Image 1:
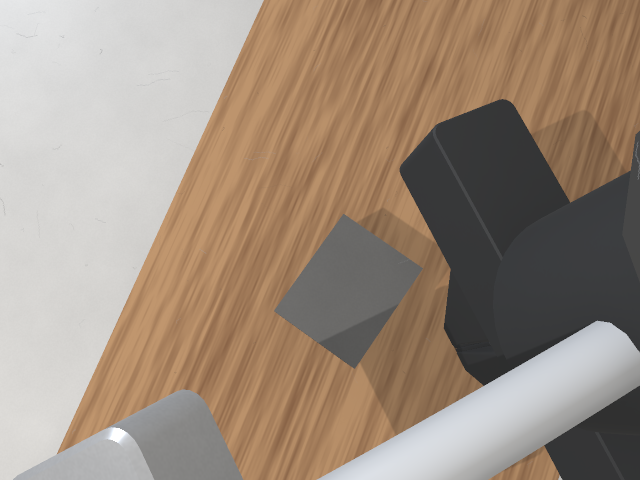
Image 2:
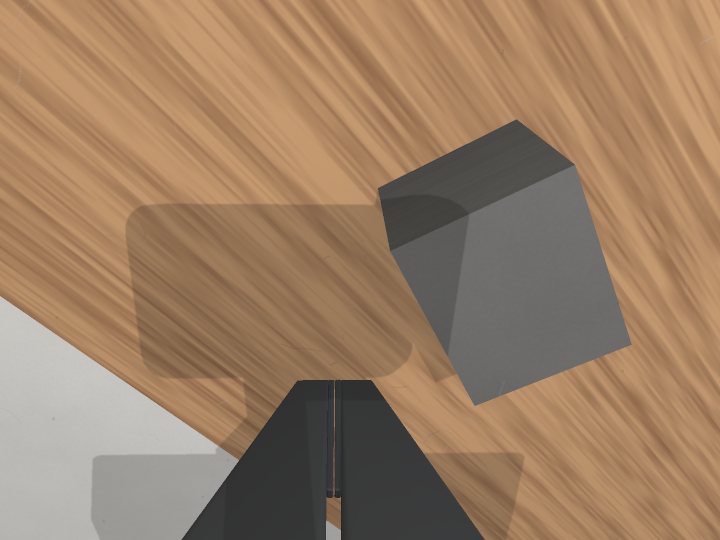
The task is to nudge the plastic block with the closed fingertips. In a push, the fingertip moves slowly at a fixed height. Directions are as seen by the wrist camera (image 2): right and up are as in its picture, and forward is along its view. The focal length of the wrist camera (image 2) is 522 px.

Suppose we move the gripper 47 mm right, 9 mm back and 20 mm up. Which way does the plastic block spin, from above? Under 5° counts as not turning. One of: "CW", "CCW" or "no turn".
CCW

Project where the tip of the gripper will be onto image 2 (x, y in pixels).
(527, 310)

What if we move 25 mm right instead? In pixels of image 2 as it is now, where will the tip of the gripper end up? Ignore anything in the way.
(433, 383)

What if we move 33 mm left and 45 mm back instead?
(132, 440)
